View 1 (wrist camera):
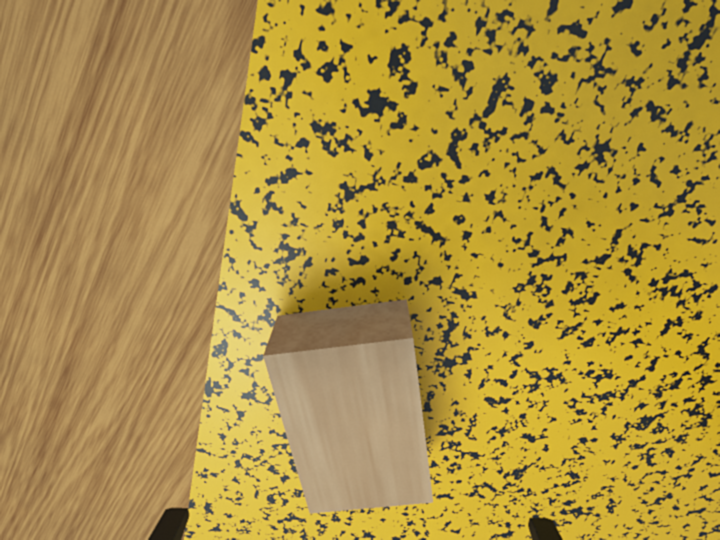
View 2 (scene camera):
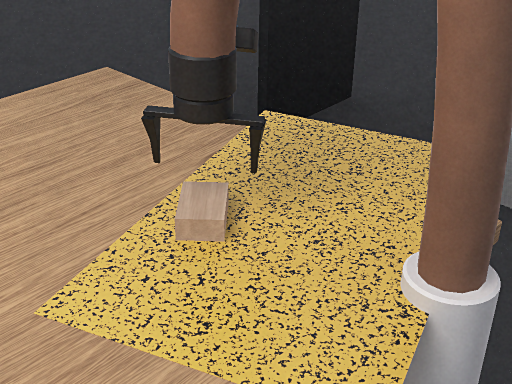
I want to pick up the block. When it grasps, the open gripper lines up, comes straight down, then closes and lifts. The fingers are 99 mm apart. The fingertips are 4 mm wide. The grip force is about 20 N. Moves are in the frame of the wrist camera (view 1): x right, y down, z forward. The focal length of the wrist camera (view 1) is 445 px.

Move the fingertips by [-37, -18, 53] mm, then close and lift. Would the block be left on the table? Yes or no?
Yes

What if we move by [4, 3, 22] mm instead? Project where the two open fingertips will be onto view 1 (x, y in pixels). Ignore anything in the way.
[226, 485] and [517, 493]

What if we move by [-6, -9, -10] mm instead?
[153, 498] and [520, 508]

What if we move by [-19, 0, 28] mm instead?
[164, 469] and [444, 477]

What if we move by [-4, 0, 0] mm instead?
[176, 511] and [516, 521]

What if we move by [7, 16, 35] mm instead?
[243, 503] and [511, 511]

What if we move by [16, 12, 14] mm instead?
[255, 526] and [563, 534]
